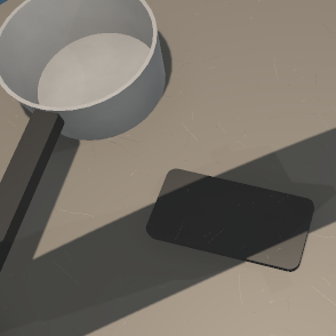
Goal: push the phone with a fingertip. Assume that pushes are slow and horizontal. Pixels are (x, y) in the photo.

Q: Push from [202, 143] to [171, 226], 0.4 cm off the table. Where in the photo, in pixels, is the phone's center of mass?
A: [231, 218]

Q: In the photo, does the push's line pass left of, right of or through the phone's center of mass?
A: Left of it

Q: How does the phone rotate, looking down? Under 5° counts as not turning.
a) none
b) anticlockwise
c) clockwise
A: b
